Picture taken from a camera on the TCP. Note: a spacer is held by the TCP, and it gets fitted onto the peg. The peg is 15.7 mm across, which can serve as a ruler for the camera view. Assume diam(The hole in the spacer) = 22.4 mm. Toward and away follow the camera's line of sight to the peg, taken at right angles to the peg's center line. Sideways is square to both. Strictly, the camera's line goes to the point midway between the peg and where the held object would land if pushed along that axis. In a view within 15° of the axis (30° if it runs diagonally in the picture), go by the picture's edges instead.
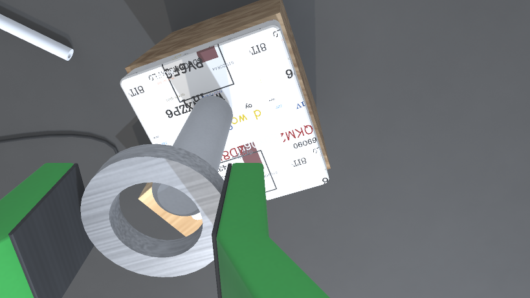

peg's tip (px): (179, 196)
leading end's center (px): (163, 205)
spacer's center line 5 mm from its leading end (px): (158, 217)
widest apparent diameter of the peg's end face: 45 px
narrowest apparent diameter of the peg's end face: 36 px
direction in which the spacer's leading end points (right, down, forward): [-0.02, -0.45, 0.89]
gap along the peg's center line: 2 mm
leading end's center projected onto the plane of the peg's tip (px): (165, 200)
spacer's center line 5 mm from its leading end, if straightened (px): (158, 217)

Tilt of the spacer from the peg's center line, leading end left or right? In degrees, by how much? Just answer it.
0.7° left

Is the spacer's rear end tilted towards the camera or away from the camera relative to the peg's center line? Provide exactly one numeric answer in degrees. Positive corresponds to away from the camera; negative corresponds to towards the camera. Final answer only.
-0.9

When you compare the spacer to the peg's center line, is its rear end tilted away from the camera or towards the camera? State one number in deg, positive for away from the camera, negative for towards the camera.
-0.9

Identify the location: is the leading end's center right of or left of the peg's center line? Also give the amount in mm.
3 mm left

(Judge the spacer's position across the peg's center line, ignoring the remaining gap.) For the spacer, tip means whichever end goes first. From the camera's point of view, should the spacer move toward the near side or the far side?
Toward the near side.

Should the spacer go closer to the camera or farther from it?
Closer
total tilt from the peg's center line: 1.2°
